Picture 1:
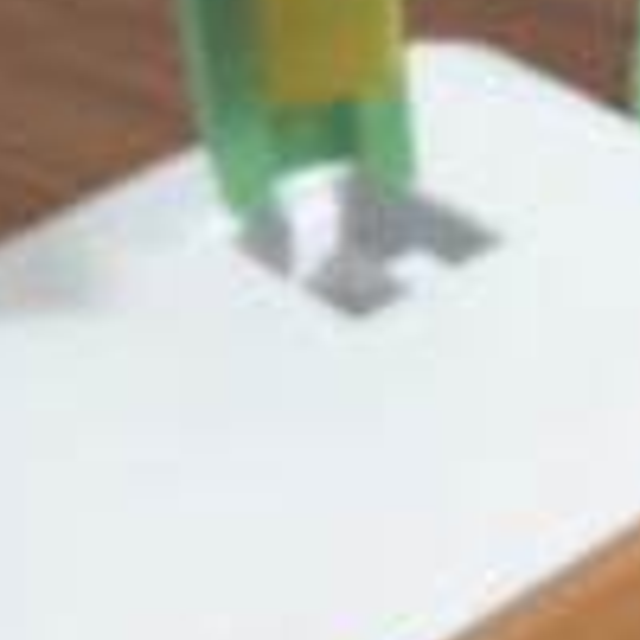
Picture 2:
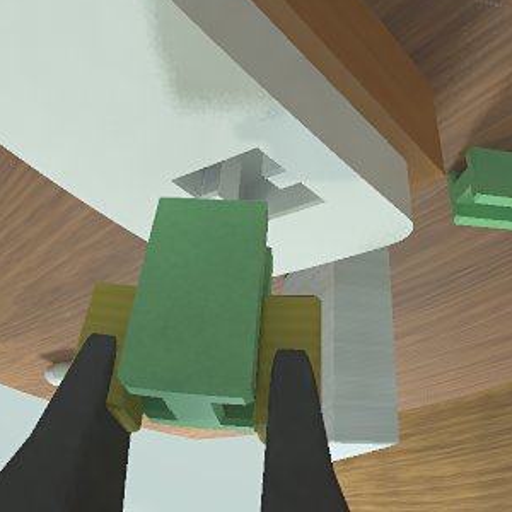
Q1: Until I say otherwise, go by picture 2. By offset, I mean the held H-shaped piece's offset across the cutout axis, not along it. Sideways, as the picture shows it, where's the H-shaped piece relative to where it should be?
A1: Too far left
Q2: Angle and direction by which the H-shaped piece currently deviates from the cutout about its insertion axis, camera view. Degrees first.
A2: 33.5° clockwise
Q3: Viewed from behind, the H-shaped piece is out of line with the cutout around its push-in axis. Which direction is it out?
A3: Clockwise
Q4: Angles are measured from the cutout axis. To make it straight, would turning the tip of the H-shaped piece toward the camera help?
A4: Yes
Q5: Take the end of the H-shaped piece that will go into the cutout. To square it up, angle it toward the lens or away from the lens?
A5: Toward the lens
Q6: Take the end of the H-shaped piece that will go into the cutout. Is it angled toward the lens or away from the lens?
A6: Away from the lens
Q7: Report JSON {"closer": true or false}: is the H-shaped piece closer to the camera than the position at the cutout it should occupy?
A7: {"closer": true}
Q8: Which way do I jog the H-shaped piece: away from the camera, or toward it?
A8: away
